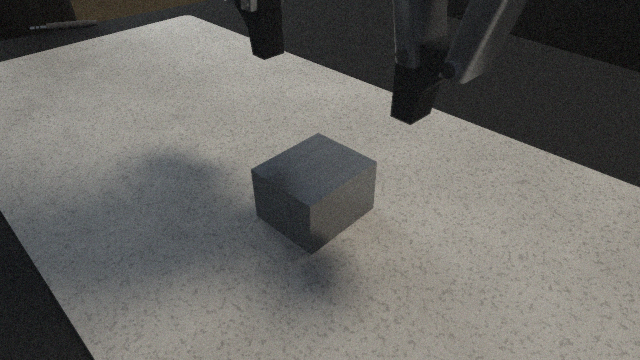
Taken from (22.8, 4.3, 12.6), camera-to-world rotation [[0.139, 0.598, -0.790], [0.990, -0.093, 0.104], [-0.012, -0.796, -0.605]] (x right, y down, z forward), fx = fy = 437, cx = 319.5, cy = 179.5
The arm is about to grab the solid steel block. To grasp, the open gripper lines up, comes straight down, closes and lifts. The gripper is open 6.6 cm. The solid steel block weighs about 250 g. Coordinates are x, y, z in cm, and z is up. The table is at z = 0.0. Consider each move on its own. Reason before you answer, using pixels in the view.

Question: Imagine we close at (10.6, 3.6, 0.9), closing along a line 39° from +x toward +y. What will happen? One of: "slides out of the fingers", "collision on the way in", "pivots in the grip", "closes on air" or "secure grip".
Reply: Open fingertips: (208, 198) and (322, 282)
Their height above the table: 0.9 cm
Way in: clear.
Between the pads: nothing. They close 0.7 cm to the side of it.
Answer: closes on air

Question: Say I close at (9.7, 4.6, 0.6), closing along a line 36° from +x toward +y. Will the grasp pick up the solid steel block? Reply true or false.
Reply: Open fingertips: (236, 186) and (342, 267)
Their height above the table: 0.6 cm
Way in: clear.
The fingers overlap it by 1.9 cm from their tips.
Width at the pads: 3.3 cm
Once gripped, the pads press on it head-on.
Weight: about 250 g
Center of mass: (315, 189), 1.8 cm horizontally from the middle of where it's gripped
The pads can hold that.
Answer: true
